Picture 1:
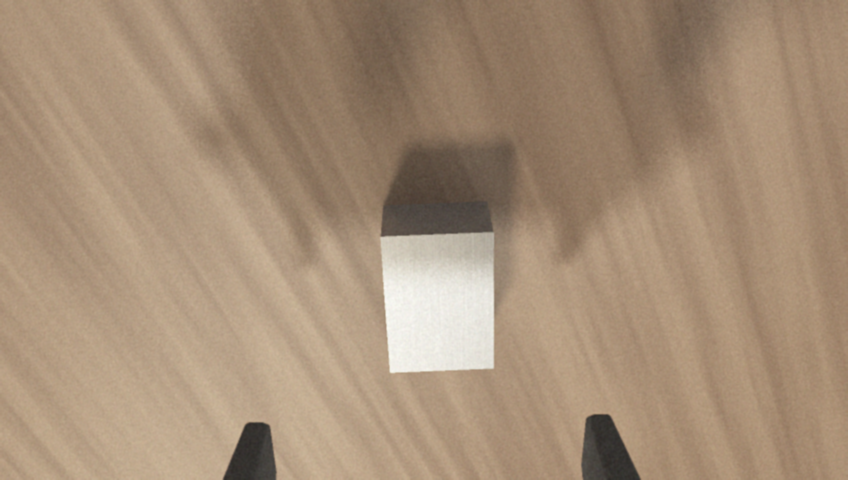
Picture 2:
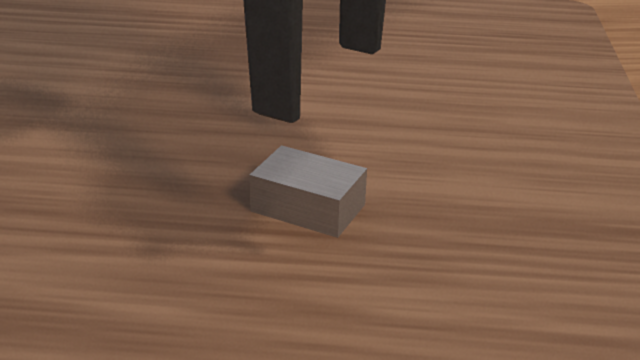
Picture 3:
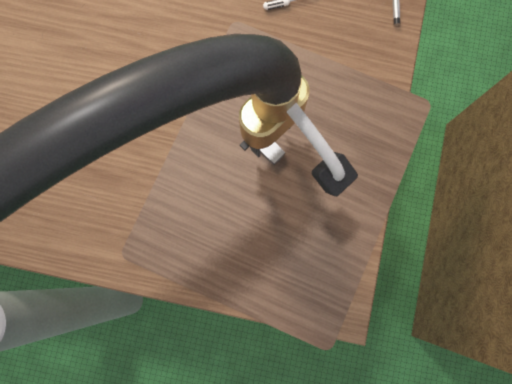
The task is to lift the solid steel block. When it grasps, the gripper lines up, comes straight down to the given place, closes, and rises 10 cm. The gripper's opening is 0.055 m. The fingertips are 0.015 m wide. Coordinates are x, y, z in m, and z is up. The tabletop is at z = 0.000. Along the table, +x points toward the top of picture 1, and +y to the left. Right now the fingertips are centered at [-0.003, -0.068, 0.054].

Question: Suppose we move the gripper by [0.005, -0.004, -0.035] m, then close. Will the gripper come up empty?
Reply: Yes.
